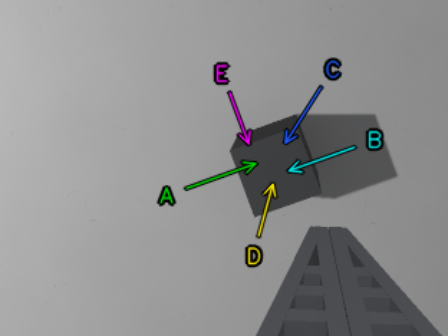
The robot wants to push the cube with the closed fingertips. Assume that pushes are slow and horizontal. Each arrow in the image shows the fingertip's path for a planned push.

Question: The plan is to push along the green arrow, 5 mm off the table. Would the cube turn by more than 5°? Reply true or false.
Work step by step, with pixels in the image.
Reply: The push goes from [186, 188] to [255, 163].
In the image, it goes mostly right.
The center of mass is at [276, 162]. Projected to the push's height, it's at [277, 155].
The push's line passes through the center of mass.
Pushing right, through the center of mass, slides it with almost no turn.
Answer: false
